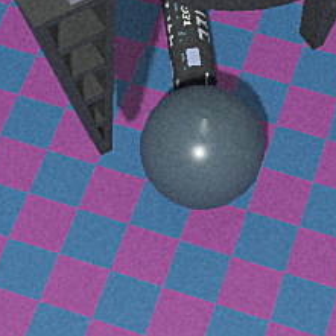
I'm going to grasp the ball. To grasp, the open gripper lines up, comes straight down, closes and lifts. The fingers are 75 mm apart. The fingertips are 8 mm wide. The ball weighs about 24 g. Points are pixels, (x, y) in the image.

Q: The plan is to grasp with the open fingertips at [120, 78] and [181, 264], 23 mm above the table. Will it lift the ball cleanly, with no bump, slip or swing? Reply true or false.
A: false
